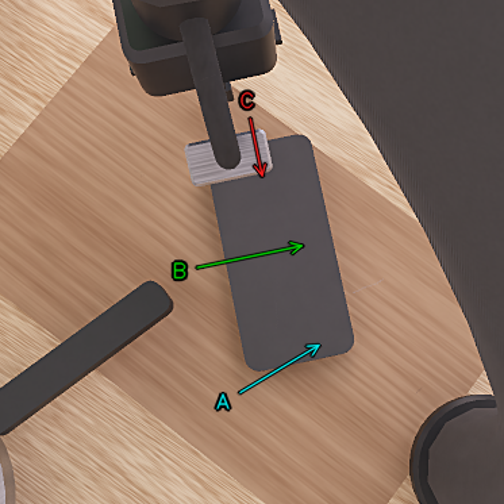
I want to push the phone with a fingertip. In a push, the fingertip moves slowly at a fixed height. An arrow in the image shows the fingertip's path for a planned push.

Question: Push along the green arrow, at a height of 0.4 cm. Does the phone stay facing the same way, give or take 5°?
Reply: Yes
